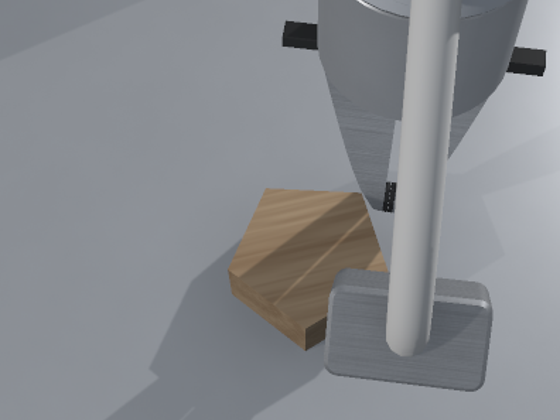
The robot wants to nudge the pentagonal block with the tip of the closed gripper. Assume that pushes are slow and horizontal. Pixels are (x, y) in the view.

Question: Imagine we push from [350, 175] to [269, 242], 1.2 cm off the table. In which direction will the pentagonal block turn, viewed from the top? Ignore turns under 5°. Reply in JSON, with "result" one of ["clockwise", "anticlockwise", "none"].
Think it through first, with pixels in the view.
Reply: In the view, it goes mostly left.
The center of mass is at [310, 263].
The push's line passes above the center of mass.
Pushing left, above the center of mass, turns it counterclockwise.
Answer: {"result": "anticlockwise"}
